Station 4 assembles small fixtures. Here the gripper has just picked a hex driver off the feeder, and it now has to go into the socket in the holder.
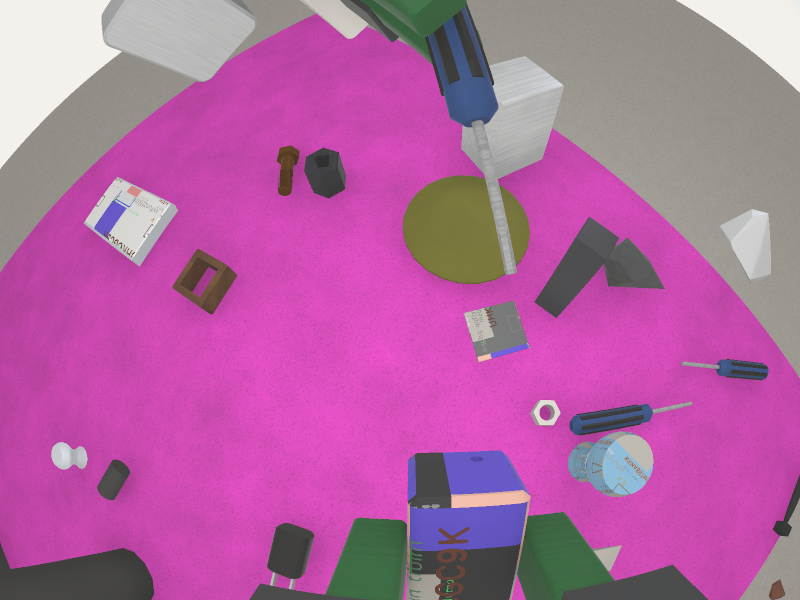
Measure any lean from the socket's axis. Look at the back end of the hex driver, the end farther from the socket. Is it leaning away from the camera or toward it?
Toward it
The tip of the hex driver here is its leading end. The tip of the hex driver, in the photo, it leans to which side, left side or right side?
right
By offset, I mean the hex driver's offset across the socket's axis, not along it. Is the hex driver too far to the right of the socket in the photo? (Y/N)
Y
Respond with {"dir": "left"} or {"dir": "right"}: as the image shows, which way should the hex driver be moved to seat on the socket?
{"dir": "left"}
